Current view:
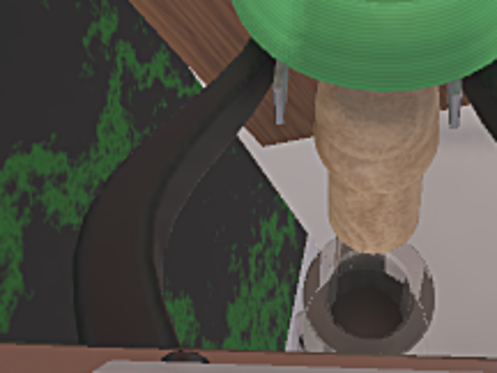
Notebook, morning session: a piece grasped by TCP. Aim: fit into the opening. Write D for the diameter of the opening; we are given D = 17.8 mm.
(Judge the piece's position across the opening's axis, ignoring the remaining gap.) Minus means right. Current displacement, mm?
1 mm

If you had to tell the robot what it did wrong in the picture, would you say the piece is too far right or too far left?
I'd say it's too far left.

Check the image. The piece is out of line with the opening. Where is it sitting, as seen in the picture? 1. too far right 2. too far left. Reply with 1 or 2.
2

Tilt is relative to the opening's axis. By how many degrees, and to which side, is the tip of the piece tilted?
2° to the right

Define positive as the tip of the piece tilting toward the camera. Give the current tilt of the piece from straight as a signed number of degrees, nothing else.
5

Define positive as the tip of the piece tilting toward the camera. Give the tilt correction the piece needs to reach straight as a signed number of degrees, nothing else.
-5

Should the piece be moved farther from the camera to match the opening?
No

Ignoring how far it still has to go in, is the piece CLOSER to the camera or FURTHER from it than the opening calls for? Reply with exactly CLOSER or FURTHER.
FURTHER

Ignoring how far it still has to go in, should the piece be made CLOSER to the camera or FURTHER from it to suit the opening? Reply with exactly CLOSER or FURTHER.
CLOSER
